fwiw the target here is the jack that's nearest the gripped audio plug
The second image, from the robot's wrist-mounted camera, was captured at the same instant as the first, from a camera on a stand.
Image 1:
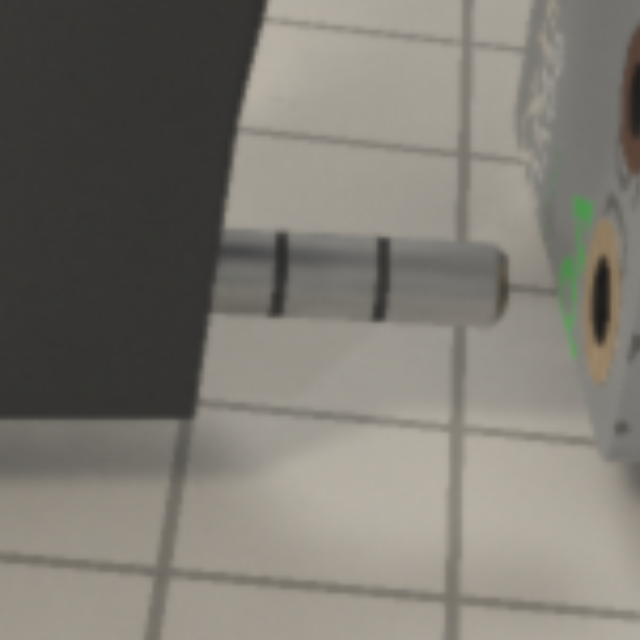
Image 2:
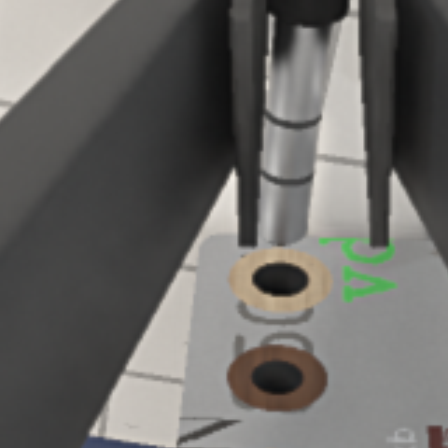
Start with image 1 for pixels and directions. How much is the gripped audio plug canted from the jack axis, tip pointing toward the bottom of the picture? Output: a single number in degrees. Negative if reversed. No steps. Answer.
1
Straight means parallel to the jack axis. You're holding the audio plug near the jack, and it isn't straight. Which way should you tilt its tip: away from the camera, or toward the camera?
away
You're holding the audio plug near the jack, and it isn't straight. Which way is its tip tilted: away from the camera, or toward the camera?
toward
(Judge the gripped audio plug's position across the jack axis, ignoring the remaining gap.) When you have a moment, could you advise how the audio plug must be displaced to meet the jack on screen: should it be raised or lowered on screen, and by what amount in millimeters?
Lowered, 1 mm
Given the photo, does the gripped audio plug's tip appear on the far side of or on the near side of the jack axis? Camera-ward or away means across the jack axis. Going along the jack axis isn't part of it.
near side
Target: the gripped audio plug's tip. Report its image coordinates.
x=505, y=286
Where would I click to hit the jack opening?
x=601, y=300
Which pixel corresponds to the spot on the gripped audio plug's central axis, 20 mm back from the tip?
x=237, y=271
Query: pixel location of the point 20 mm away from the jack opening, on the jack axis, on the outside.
x=339, y=292
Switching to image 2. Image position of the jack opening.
x=280, y=279
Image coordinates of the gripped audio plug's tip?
x=279, y=234
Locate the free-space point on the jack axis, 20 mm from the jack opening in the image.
x=286, y=140
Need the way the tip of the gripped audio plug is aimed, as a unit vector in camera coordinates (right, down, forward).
[-0.10, 0.92, 0.38]
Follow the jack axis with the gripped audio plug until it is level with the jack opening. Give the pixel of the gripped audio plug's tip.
x=277, y=286
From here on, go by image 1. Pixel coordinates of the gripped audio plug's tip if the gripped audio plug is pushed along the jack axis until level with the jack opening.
x=605, y=289
